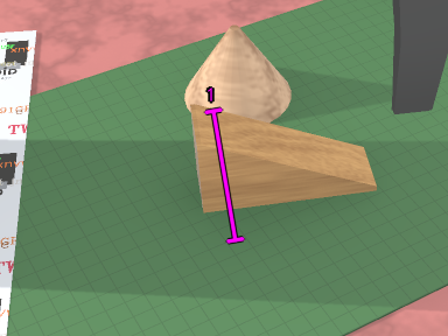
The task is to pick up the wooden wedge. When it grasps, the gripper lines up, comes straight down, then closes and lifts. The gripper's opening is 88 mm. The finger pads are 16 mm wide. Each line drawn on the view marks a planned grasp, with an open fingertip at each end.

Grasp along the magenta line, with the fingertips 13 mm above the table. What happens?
It's held firmly, and lifts cleanly.
